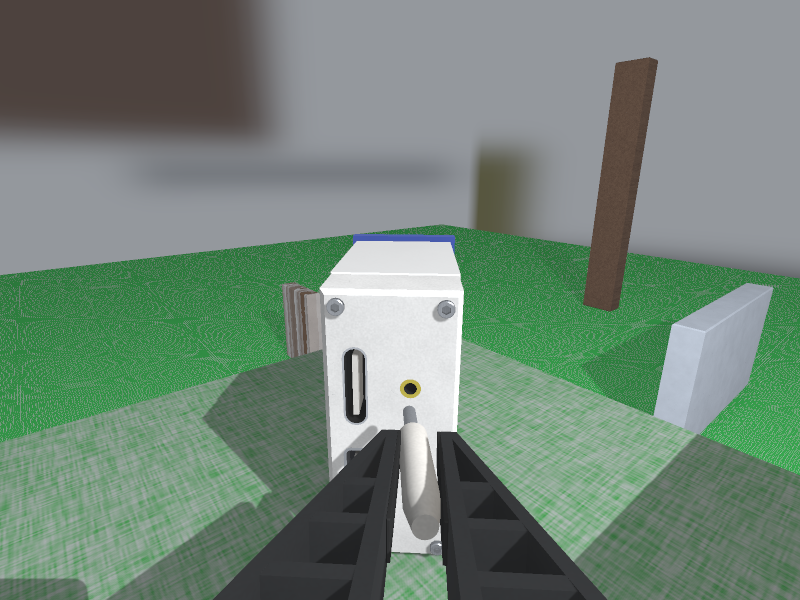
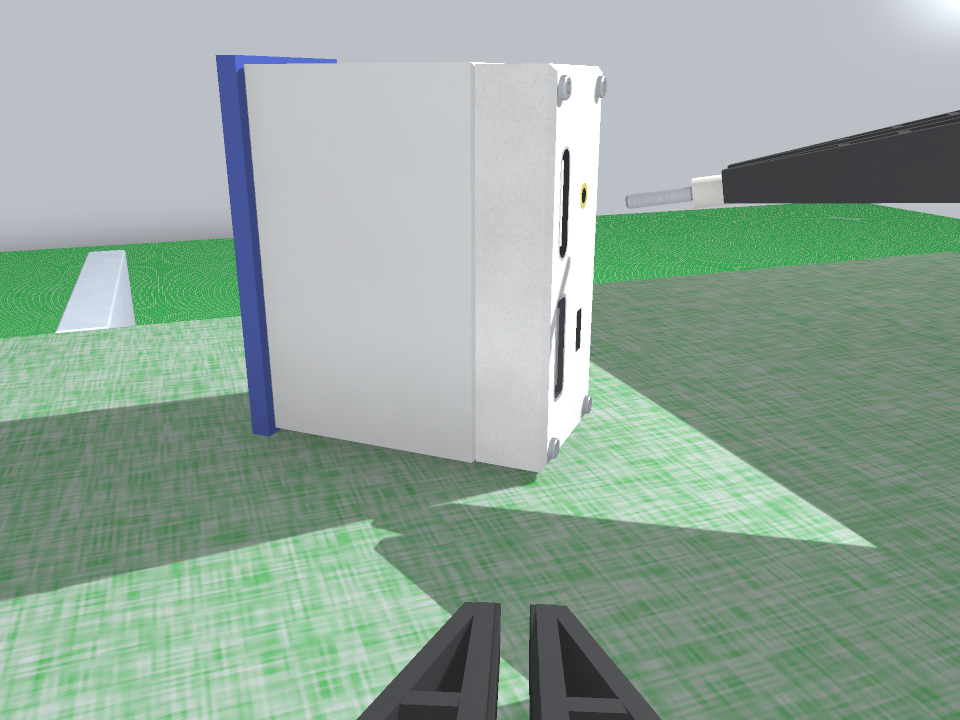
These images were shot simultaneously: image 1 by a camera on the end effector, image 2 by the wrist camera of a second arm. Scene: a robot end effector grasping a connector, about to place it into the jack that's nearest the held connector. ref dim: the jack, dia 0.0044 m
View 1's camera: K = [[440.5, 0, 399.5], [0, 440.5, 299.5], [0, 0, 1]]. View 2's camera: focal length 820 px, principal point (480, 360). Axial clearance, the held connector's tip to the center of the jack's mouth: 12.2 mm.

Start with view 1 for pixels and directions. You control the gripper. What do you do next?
Swing the connector's back end 4 degrees left and 10 degrees to the far side, pivoting on its tip. Move the connector 1.1 mm to the near side. Then guide it straight in.
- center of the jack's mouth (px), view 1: (410, 388)
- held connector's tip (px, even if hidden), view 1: (409, 411)
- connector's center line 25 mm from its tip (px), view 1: (414, 448)
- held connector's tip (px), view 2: (626, 201)
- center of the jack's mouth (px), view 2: (583, 195)
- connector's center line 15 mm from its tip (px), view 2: (681, 195)
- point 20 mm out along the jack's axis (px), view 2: (654, 199)
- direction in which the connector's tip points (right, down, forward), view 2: [-0.94, 0.06, 0.33]
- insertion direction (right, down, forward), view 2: [-0.93, -0.12, 0.36]
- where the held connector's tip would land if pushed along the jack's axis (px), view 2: (583, 199)
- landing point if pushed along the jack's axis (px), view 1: (410, 391)
